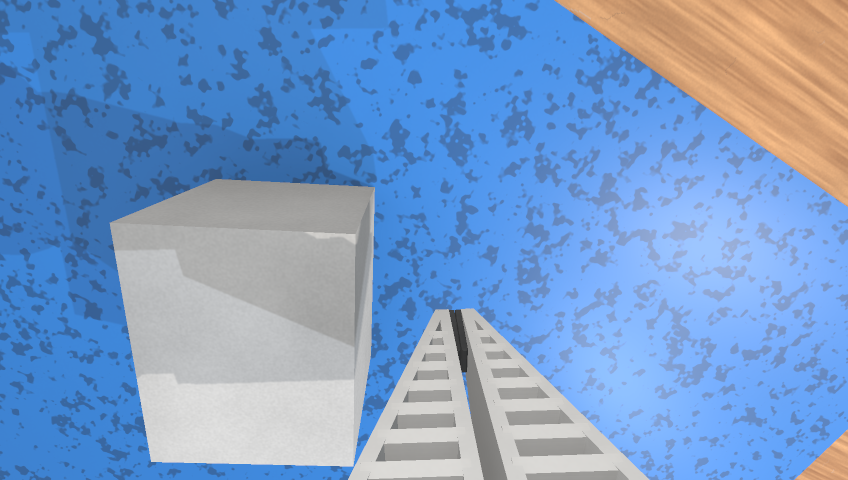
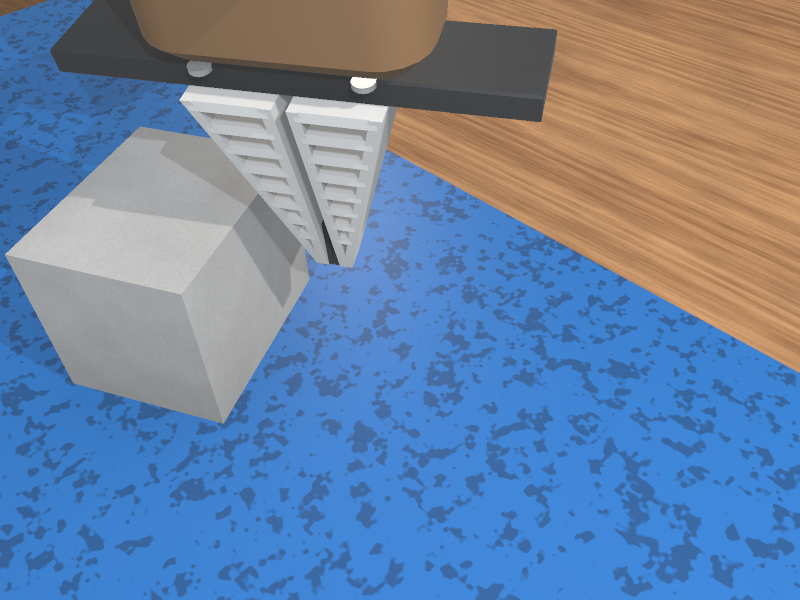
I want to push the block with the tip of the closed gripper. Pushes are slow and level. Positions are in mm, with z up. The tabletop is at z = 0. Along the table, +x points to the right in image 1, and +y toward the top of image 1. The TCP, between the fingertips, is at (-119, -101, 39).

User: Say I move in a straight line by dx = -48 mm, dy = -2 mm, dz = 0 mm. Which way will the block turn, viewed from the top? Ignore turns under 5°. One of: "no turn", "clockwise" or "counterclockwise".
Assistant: no turn

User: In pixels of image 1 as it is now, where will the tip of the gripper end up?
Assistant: (270, 328)

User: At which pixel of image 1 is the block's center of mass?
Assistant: (277, 306)

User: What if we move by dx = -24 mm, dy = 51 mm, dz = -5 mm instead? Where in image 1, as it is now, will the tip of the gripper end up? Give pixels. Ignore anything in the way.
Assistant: (357, 117)

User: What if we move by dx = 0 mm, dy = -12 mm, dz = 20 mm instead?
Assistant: (461, 411)

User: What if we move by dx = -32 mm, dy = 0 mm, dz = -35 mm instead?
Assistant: (351, 270)
